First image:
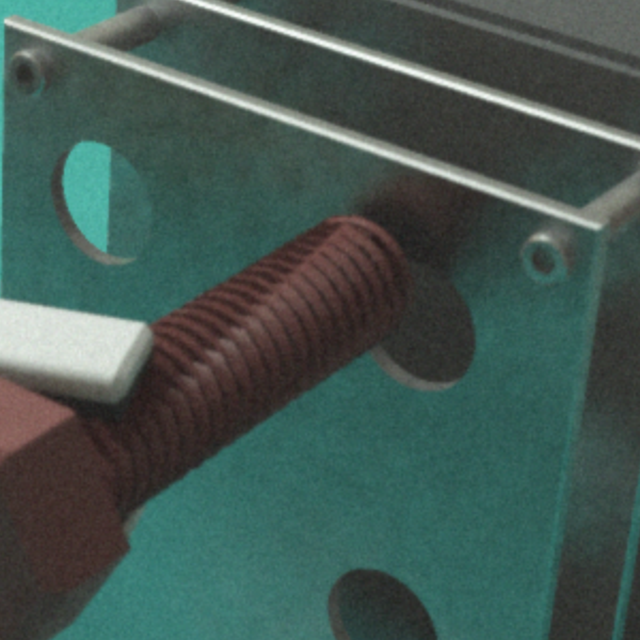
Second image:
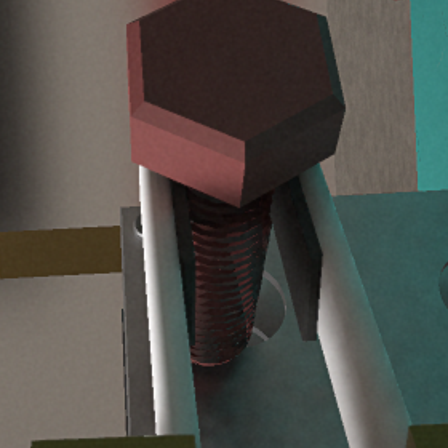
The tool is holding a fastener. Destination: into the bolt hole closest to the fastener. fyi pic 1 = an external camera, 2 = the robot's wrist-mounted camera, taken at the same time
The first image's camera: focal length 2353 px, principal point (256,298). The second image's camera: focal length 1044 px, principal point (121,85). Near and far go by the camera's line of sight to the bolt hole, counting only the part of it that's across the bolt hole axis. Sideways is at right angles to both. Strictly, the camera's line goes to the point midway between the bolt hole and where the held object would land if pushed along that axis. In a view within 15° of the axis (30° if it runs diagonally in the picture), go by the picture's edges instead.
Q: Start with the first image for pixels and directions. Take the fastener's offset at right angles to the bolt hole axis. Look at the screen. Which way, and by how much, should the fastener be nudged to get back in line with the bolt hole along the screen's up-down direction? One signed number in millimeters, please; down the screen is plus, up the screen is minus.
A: +8.4 mm

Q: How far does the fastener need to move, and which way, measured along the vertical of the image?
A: 8.4 mm toward the bottom

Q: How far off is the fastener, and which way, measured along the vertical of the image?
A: 8.4 mm toward the top

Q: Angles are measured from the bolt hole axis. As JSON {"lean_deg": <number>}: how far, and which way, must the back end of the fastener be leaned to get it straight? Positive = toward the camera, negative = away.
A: {"lean_deg": 2}

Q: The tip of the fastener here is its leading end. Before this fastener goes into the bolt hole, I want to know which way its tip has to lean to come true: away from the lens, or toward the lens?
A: Away from the lens
